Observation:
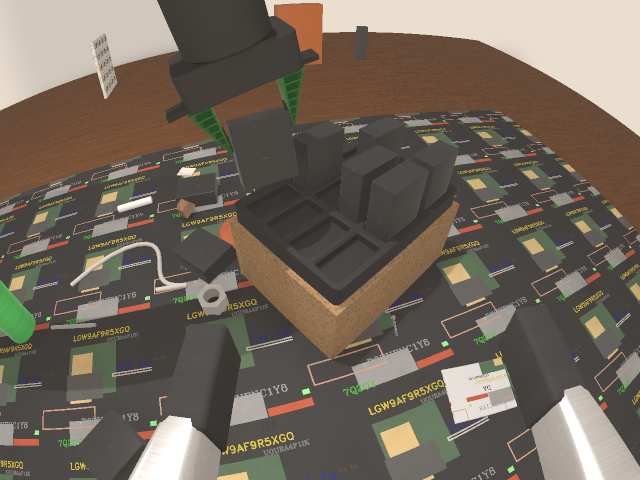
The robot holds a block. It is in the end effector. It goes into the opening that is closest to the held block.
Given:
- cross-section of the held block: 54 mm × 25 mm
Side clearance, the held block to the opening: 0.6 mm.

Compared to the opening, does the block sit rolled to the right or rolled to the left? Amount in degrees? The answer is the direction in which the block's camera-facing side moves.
left, 20 degrees
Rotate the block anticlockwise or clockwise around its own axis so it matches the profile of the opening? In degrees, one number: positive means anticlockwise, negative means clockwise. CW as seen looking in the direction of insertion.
20
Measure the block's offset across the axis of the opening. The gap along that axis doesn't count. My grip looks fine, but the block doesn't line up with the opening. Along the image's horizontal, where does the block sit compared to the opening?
To the left of it.
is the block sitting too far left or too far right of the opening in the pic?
too far left
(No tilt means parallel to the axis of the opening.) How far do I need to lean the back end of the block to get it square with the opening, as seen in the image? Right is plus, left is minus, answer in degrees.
6°
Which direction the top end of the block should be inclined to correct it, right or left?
It should be inclined to the right.
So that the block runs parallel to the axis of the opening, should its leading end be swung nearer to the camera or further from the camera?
further
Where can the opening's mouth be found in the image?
(273, 199)
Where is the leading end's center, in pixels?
(269, 178)
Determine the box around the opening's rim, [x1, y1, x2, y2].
[244, 182, 301, 217]
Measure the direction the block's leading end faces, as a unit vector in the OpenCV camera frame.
[0.11, 0.78, 0.61]
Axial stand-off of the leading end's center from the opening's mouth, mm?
27.1 mm
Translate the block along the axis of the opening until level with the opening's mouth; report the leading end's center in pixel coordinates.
(271, 199)
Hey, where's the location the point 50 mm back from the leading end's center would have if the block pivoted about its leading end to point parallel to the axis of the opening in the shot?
(265, 133)
